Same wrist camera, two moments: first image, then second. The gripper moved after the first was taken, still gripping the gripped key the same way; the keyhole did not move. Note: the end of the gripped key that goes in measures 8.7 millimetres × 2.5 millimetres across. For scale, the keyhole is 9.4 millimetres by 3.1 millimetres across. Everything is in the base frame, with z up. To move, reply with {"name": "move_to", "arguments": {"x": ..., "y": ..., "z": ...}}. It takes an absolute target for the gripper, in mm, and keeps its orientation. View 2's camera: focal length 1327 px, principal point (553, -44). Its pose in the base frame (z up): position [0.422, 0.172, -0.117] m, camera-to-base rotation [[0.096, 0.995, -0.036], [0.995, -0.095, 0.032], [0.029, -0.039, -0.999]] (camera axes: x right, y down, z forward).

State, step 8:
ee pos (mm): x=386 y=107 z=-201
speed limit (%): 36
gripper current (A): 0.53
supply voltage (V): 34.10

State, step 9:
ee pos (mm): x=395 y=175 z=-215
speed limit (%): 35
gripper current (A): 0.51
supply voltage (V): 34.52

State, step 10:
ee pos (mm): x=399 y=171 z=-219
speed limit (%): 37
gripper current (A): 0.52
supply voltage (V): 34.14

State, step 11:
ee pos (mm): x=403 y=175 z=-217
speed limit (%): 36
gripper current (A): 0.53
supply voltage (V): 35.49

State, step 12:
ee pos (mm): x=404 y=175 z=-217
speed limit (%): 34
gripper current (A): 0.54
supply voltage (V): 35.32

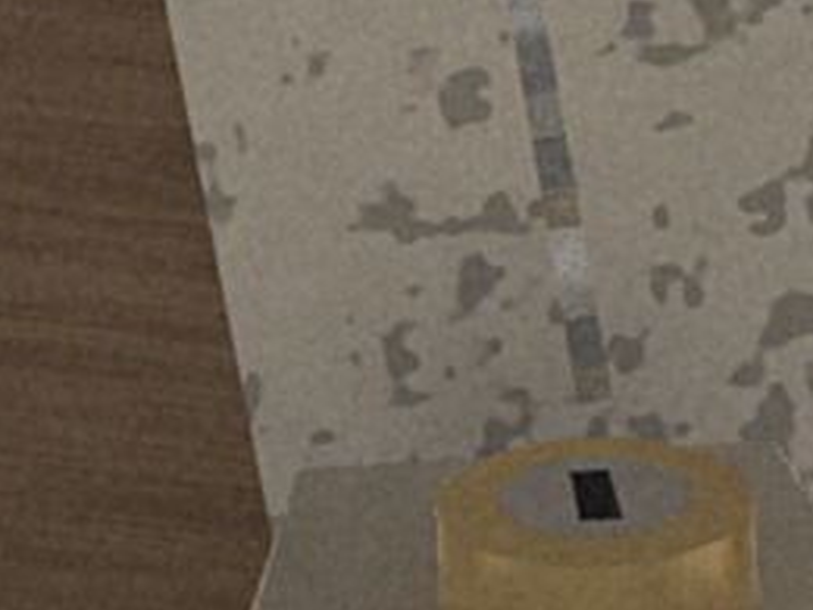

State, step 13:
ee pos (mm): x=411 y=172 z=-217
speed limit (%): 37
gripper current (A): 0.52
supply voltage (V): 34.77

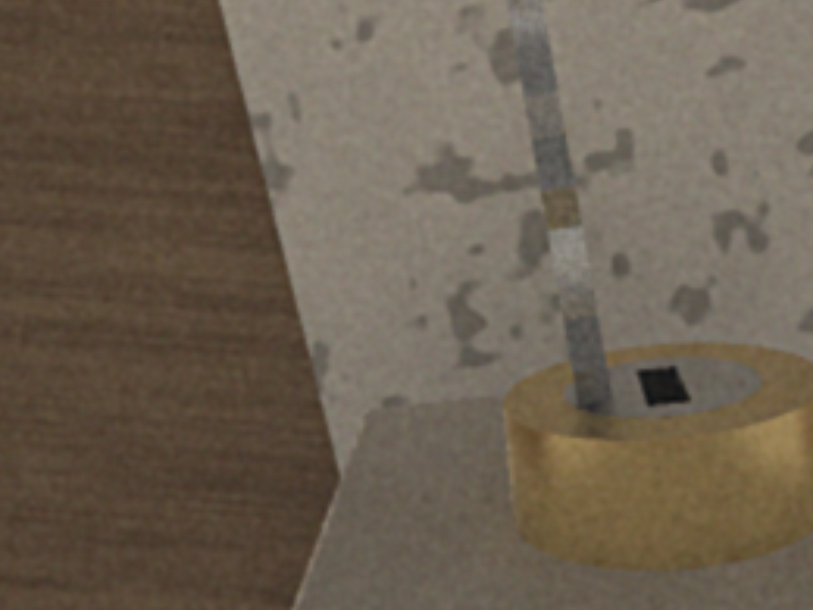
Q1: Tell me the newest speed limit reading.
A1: 37%
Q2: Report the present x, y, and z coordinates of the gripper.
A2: x=411 y=172 z=-217
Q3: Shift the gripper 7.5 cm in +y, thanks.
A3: {"name": "move_to", "arguments": {"x": 411, "y": 247, "z": -217}}
